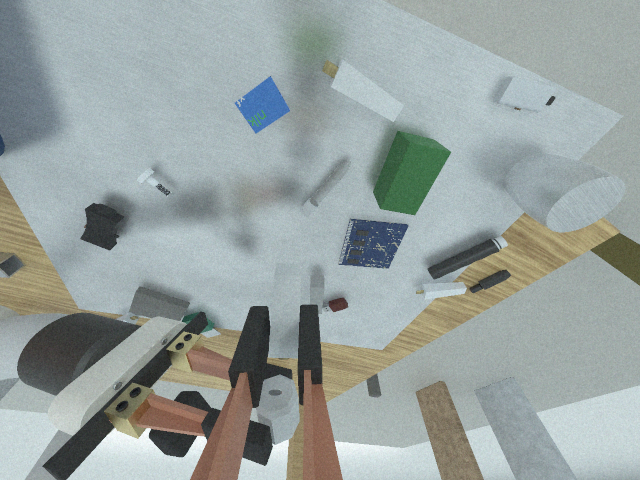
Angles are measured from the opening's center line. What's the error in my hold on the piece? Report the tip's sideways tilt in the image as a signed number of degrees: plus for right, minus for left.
-6°
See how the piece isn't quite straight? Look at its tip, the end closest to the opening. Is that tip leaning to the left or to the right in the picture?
Left
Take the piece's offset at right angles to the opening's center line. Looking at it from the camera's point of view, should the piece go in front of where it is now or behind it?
front
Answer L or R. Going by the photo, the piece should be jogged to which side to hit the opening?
L
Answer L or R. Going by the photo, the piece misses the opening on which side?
R
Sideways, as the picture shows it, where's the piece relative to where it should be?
Too far right
